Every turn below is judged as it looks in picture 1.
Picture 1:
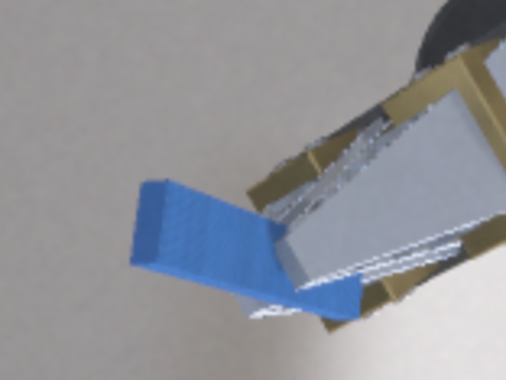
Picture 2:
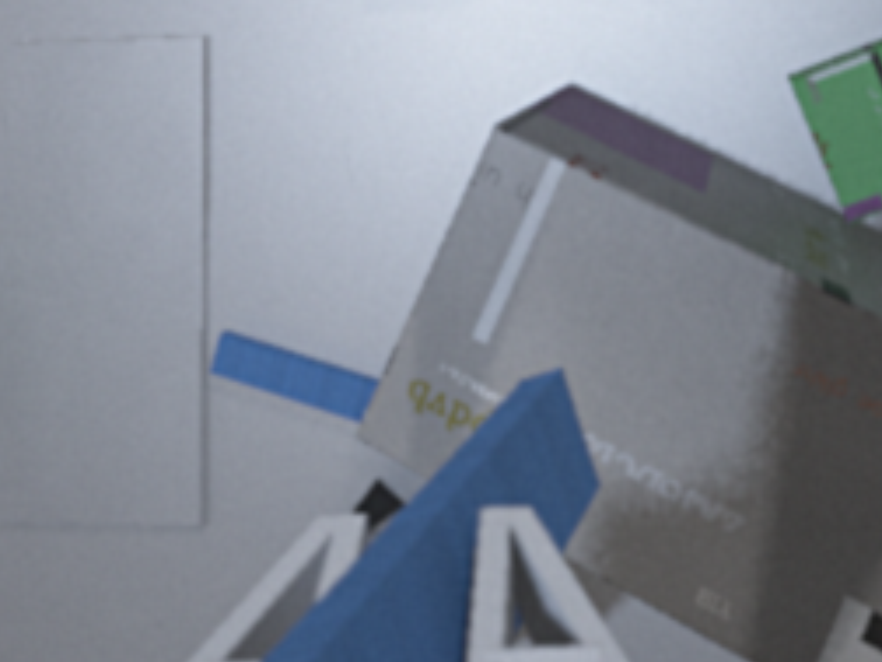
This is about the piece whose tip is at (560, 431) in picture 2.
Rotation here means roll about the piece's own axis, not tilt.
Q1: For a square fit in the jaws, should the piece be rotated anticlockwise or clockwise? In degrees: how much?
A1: Anticlockwise, 18 deg
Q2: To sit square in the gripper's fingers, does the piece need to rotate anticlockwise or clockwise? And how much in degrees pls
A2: Anticlockwise, 18 deg
